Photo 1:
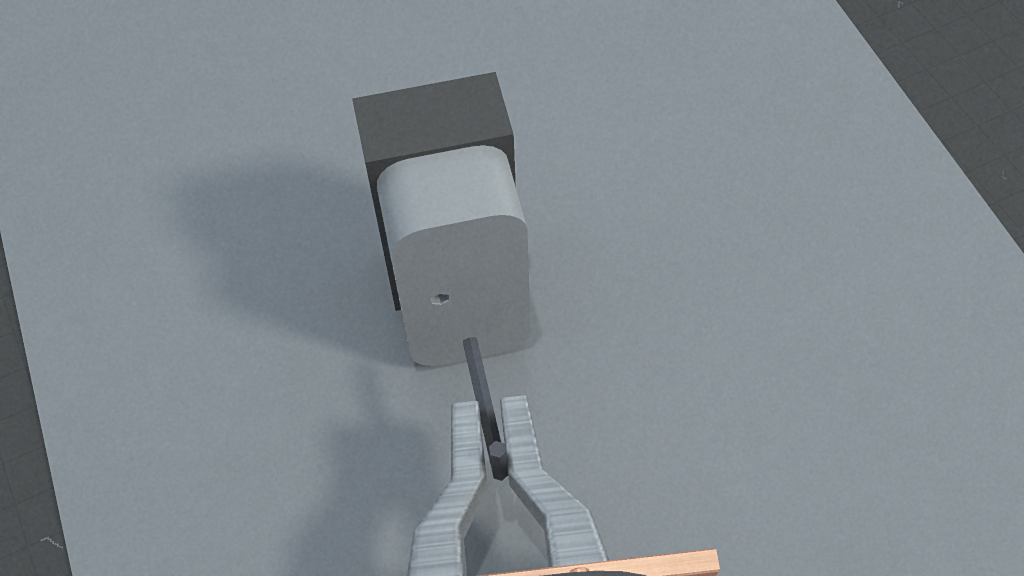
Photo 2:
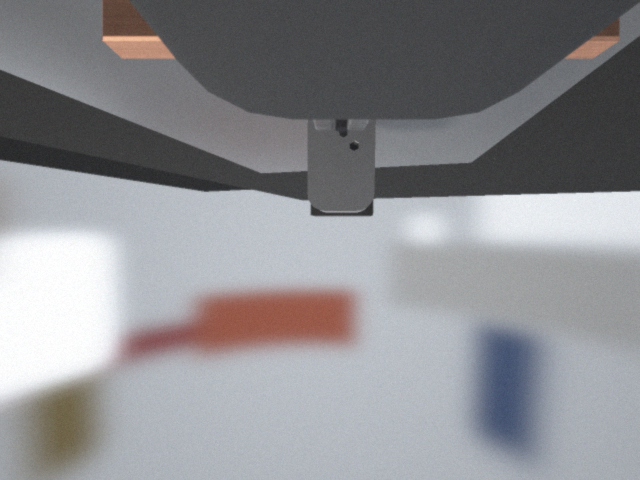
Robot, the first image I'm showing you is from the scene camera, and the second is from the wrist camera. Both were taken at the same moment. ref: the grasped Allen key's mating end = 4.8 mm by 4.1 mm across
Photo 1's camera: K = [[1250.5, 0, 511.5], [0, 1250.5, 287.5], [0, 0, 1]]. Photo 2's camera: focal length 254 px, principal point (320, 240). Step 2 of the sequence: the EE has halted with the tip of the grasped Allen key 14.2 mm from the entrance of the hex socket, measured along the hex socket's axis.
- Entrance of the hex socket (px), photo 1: (440, 299)
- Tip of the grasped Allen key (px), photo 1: (469, 340)
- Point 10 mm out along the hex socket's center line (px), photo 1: (446, 328)
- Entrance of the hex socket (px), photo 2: (354, 145)
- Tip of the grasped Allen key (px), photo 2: (343, 133)
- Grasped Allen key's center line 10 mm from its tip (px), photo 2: (343, 124)
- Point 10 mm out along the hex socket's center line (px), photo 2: (354, 139)
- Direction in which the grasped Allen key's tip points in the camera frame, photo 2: [0.11, -0.03, 0.99]
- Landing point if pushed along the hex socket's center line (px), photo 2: (344, 142)
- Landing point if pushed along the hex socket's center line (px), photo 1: (460, 299)
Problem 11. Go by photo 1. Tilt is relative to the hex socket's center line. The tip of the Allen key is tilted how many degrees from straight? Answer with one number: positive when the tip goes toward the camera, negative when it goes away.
+2°
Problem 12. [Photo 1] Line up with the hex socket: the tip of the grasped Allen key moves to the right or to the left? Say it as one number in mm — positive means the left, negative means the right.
5.6
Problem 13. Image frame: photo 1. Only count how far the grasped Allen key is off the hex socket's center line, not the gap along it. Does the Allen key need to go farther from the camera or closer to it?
Closer to the camera, by 2.4 mm.
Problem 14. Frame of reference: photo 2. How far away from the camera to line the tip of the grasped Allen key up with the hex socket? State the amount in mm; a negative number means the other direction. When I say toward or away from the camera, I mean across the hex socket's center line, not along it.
-2.2
